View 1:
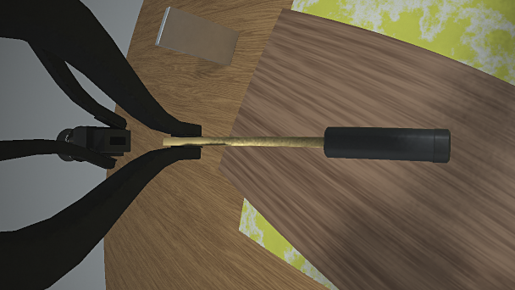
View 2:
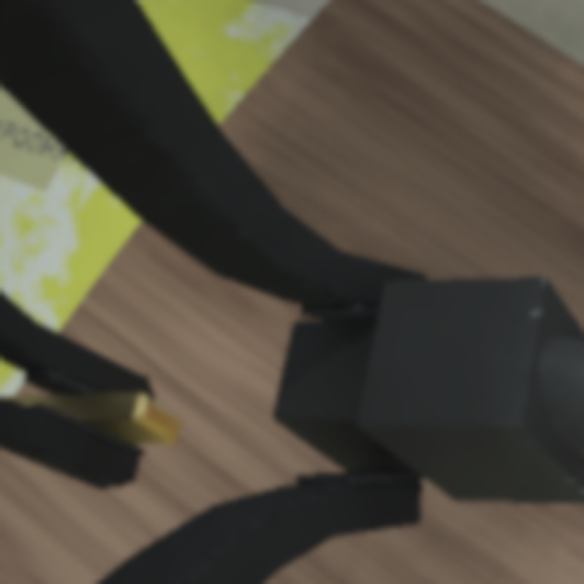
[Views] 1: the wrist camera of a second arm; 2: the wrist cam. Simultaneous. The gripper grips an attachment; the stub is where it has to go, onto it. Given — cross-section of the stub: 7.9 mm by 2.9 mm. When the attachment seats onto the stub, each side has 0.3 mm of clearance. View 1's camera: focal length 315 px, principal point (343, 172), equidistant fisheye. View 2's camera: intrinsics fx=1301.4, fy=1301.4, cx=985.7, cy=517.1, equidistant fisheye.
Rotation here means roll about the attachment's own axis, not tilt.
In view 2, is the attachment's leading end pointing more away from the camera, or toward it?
Away

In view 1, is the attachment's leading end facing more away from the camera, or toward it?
Toward

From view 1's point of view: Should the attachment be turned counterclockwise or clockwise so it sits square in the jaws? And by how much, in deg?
Clockwise, 20°
